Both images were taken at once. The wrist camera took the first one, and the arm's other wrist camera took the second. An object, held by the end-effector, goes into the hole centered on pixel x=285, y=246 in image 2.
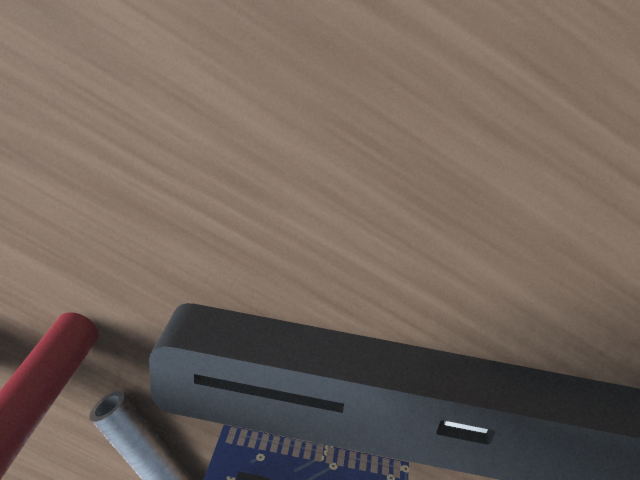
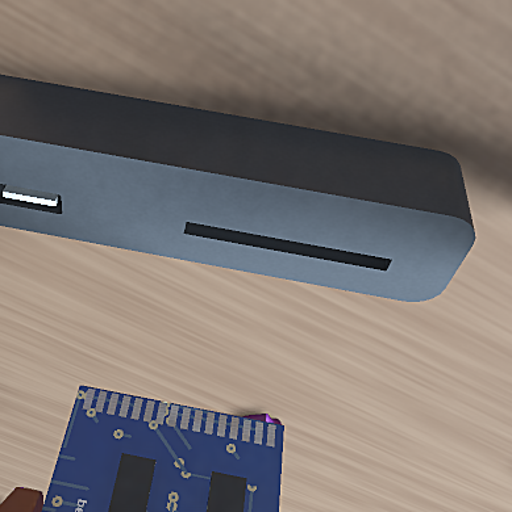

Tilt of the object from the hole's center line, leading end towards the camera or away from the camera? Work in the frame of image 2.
Towards
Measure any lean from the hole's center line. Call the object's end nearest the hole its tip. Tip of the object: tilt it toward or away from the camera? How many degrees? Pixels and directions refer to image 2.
Away, 2.2°
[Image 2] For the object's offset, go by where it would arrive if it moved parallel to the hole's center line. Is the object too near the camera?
No
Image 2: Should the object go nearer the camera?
Yes
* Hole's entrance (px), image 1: (268, 393)
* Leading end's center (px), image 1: (315, 445)
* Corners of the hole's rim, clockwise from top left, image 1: (194, 373), (344, 403), (342, 413), (194, 383)
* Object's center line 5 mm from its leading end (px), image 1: (310, 468)
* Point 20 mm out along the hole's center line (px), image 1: (247, 466)
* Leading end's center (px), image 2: (180, 406)
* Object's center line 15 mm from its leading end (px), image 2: (163, 500)
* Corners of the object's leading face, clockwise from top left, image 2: (80, 384), (284, 424), (282, 428), (80, 388)
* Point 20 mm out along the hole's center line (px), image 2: (279, 344)
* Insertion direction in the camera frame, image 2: [0.17, -0.69, 0.70]
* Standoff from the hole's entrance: 25 mm
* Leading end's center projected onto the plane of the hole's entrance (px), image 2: (202, 289)
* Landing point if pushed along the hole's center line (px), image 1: (331, 352)
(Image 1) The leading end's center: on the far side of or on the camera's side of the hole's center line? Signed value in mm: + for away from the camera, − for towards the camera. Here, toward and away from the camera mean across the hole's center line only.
-17
